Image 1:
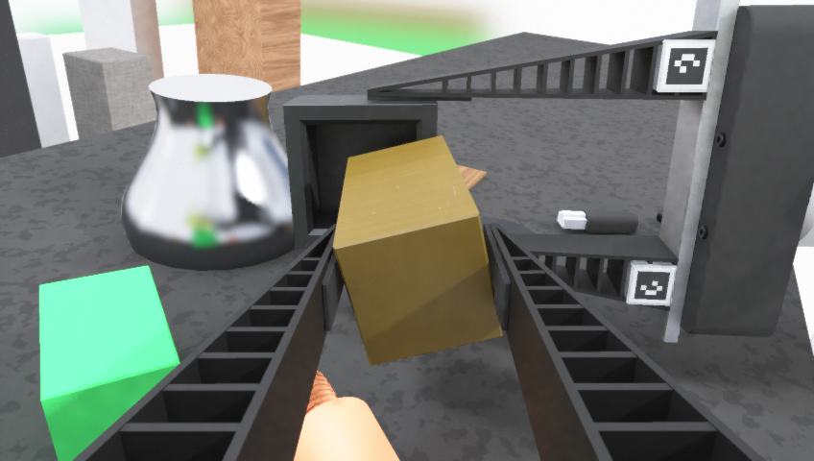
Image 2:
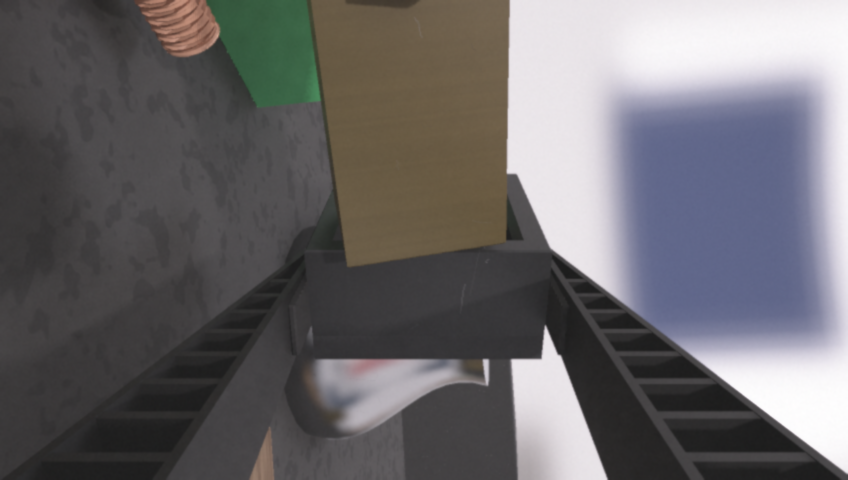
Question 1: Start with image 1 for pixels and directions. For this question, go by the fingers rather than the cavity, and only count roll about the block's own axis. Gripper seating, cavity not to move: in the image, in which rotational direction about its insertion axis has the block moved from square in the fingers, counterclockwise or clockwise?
Counterclockwise
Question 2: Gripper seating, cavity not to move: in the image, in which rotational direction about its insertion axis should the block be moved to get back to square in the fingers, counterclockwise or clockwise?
Clockwise
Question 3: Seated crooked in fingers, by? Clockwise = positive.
-12°
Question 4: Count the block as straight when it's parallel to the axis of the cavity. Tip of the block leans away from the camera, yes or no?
No
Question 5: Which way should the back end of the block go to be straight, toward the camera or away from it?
Toward the camera, by 2°.
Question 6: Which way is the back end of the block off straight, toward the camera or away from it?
Away from the camera, by 2°.
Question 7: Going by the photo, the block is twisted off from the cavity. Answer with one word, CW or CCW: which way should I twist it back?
CW
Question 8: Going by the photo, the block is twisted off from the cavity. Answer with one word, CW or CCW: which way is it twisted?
CCW
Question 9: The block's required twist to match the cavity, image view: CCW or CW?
CW
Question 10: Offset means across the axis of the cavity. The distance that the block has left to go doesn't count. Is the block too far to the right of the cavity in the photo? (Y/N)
Y
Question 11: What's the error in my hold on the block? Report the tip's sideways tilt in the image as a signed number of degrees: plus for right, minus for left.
-4°
